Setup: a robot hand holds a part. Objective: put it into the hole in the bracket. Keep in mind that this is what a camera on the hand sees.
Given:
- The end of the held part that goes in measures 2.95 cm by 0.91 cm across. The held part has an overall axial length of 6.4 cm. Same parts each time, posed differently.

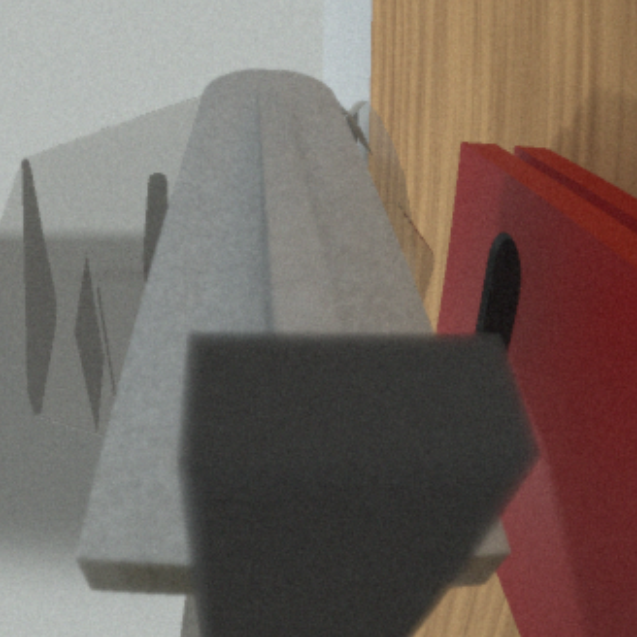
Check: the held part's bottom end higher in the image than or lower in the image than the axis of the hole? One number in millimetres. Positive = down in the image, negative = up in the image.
-8.9

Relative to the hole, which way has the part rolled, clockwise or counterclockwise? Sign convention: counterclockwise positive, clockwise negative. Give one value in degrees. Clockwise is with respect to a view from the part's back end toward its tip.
-18

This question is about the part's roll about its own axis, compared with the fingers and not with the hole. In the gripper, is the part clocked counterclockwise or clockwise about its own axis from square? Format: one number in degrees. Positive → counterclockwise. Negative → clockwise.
0
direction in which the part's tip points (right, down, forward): [1.00, -0.02, 0.08]

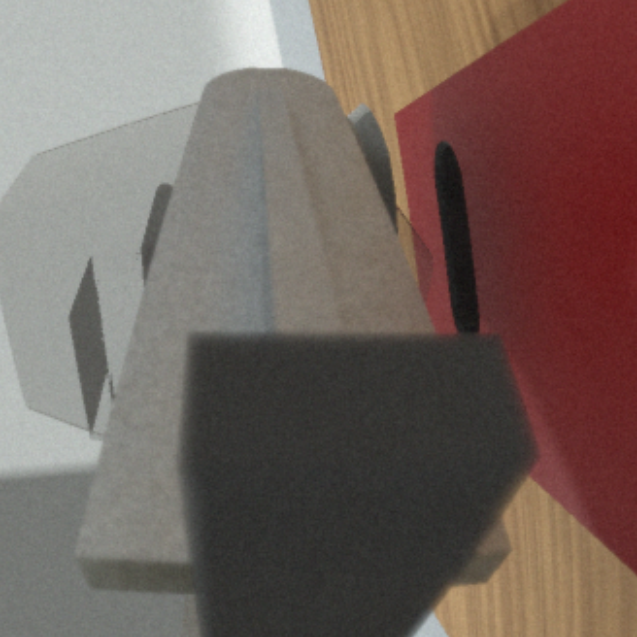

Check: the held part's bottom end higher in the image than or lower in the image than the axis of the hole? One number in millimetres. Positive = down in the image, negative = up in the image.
+5.9

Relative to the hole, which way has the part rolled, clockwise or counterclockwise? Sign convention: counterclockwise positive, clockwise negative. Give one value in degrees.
-28

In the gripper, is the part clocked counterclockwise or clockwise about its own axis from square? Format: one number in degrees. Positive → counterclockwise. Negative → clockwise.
+9
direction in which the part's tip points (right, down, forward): [1.00, 0.01, 0.01]

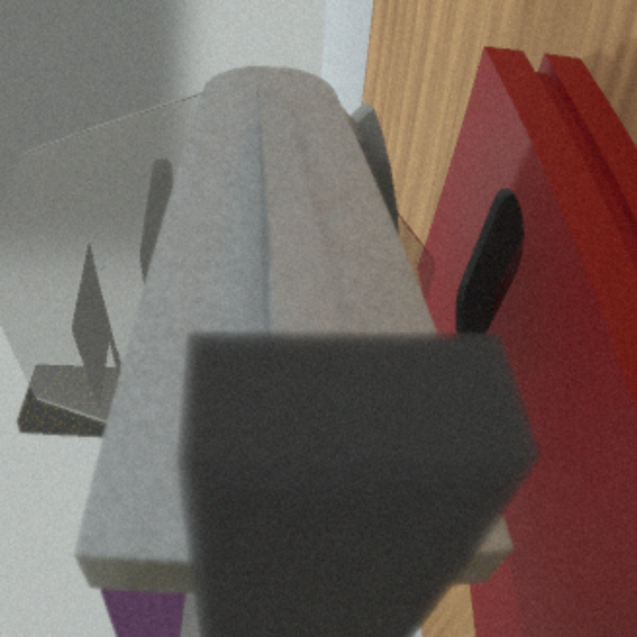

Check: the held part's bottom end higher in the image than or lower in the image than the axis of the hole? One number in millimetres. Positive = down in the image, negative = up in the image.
+1.4

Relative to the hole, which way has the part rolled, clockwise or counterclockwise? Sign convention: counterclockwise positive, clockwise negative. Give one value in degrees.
0

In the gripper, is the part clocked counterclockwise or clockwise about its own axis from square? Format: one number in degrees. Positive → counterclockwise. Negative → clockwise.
-9
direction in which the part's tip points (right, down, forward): [1.00, 0.01, 0.01]

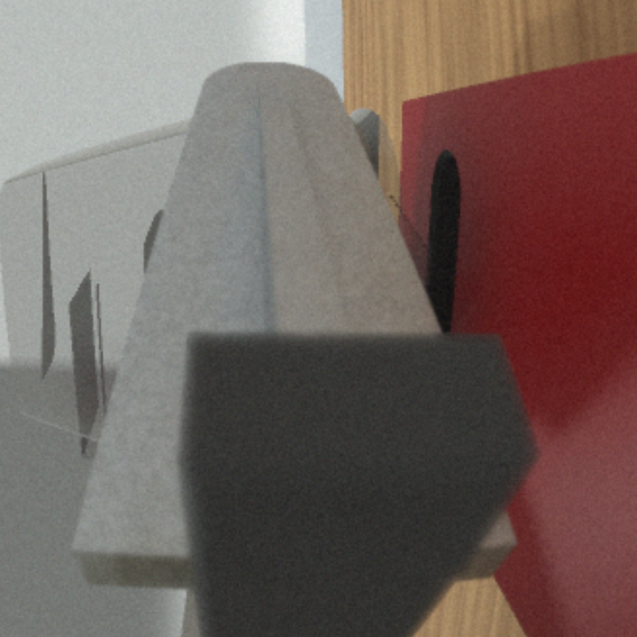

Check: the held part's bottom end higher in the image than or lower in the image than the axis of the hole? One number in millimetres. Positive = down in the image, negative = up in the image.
+3.5

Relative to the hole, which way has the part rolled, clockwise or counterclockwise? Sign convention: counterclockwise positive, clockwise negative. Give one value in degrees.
-6

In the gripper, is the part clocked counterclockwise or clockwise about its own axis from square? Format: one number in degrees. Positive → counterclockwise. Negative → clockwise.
+24
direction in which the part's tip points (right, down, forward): [1.00, 0.01, 0.05]

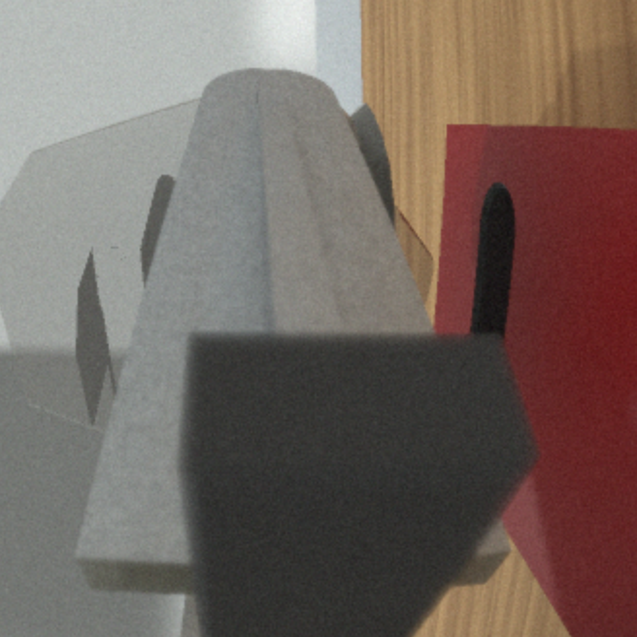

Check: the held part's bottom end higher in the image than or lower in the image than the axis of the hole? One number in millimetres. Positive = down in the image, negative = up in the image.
-0.6

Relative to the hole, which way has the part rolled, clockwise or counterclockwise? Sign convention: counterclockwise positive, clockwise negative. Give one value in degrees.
-25

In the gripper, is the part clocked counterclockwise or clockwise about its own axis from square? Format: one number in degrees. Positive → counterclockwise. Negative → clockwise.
+4
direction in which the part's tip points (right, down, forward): [1.00, 0.02, 0.00]

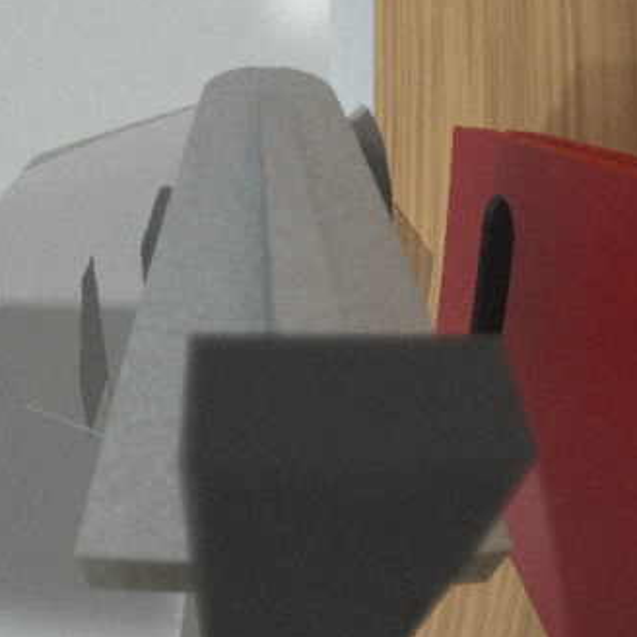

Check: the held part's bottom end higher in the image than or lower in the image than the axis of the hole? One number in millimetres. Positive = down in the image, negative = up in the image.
-1.8

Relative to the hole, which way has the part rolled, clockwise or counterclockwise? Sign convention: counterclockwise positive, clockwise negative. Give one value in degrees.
-14

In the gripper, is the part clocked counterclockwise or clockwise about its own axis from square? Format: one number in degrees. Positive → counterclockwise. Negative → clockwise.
+10
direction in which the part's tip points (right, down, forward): [1.00, 0.02, -0.01]

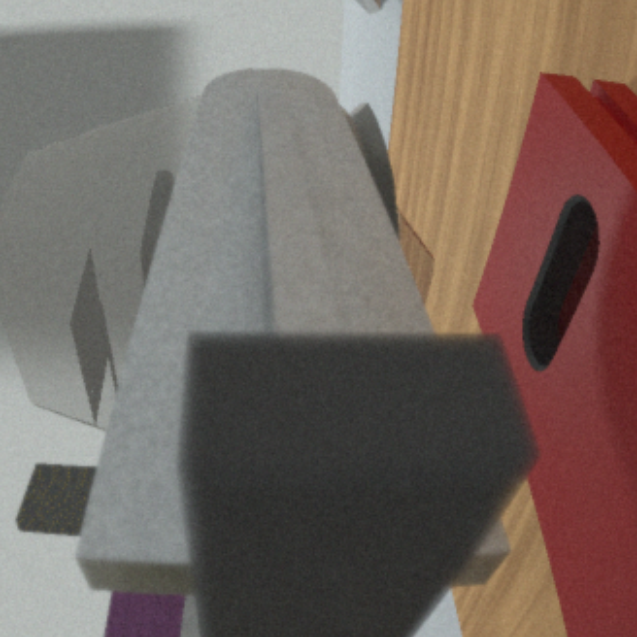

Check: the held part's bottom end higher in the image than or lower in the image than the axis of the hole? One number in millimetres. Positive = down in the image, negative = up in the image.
0.0

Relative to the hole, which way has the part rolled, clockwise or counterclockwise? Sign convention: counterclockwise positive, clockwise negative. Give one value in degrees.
0

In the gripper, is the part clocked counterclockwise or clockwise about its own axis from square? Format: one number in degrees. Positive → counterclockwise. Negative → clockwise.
0
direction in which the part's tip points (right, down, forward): [1.00, 0.01, 0.01]
